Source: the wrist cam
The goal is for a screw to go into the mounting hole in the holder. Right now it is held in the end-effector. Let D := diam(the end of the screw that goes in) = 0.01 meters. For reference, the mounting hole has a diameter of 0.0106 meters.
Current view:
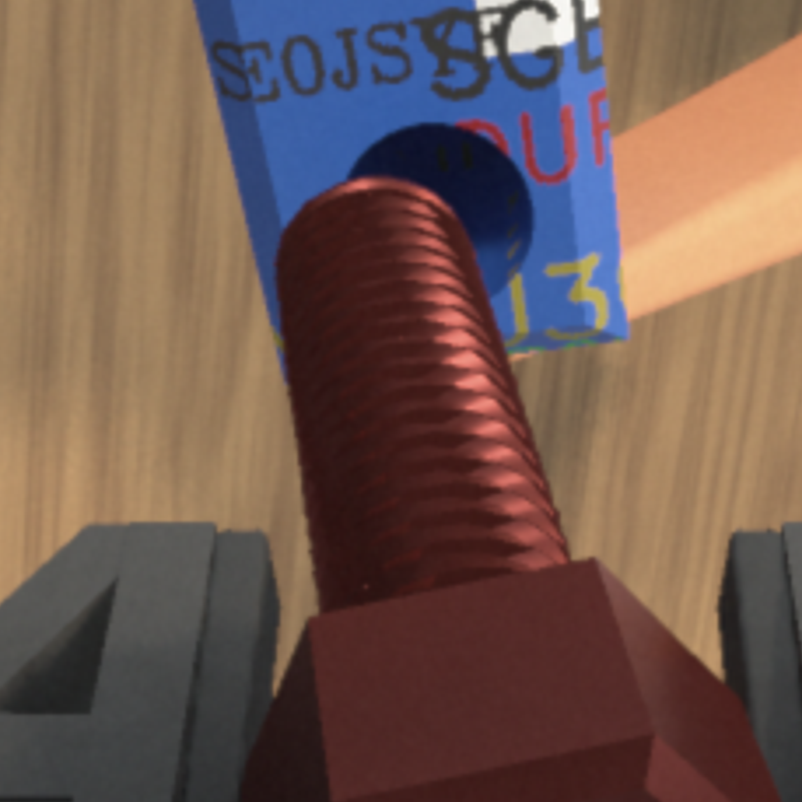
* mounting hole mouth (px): [436, 221]
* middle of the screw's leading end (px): [373, 266]
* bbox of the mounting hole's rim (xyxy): [338, 122, 533, 313]
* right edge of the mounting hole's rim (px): [532, 236]
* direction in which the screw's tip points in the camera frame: [-0.17, -0.69, 0.71]
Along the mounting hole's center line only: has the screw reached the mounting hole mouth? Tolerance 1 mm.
no
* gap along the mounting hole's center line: 9.4 mm
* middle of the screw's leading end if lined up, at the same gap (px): [429, 291]
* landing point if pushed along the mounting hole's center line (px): [384, 198]
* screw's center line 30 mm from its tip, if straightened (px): [316, 612]
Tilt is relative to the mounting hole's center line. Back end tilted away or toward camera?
away
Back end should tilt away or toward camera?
toward
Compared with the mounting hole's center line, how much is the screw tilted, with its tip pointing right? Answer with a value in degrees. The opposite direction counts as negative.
-11
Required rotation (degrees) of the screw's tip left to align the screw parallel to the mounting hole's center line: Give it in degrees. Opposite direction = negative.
-11
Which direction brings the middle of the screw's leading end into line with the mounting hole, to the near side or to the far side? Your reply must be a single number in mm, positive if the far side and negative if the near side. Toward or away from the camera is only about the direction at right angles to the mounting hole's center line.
0.8
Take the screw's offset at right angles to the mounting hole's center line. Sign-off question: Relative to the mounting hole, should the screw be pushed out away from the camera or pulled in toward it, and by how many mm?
Out away from the camera, 0.8 mm
